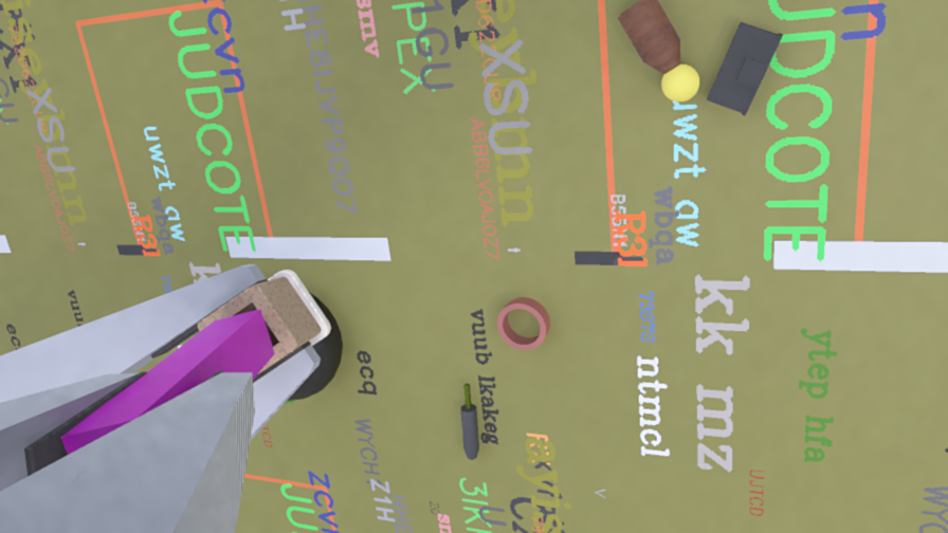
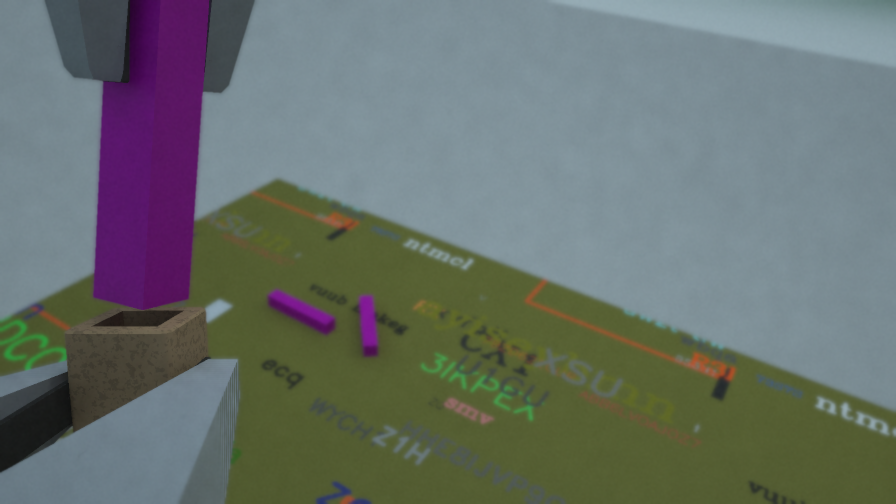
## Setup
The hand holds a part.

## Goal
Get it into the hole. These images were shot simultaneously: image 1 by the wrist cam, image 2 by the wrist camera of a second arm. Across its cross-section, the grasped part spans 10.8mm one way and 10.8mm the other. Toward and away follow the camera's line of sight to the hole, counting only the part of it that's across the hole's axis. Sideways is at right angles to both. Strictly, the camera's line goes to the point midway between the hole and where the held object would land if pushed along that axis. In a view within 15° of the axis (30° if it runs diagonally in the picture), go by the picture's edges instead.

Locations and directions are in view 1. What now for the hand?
Tilt the part's rear end 7 deg toward the top of the picture, pivoting on its tip. Turn it 20 deg anticlockwise, as seen from its rear end. Shift the part 0.8 mm further from the camera. Then guide it straight in.

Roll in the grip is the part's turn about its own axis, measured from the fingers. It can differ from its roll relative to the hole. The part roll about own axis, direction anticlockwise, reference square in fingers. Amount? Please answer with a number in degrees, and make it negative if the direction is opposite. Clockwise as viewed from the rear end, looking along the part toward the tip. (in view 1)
13
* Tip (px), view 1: (244, 337)
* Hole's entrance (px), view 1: (246, 335)
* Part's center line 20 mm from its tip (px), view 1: (214, 365)
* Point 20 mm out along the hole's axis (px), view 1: (210, 352)
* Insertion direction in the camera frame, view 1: [0.06, -0.08, 1.00]
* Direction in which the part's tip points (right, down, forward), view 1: [-0.01, -0.19, 0.98]
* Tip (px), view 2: (142, 298)
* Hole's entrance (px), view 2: (139, 318)
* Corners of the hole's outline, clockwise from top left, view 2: (90, 326), (123, 310), (184, 310), (157, 326)
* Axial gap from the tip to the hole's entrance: 3.3 mm
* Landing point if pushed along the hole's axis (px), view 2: (143, 317)
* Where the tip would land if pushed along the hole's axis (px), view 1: (250, 334)
